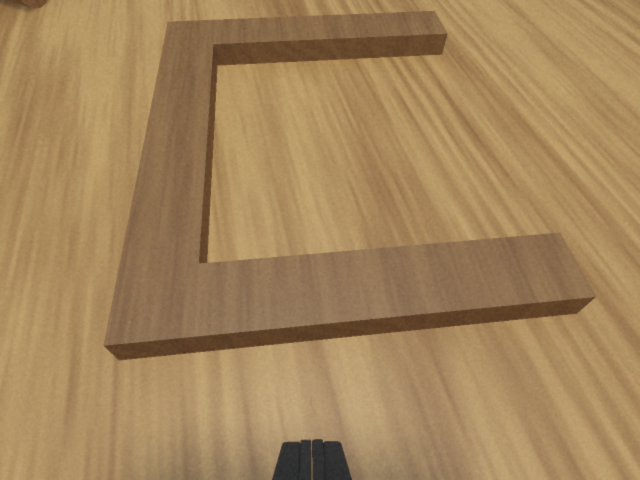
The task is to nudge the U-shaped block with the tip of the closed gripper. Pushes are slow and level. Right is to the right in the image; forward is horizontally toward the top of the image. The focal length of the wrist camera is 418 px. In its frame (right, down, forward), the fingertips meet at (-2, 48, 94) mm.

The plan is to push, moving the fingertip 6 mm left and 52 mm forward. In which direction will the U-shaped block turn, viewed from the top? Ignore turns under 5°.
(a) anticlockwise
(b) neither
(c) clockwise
b

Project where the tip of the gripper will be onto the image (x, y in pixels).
(292, 260)

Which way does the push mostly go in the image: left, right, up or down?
up

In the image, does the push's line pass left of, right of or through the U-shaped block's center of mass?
Through it
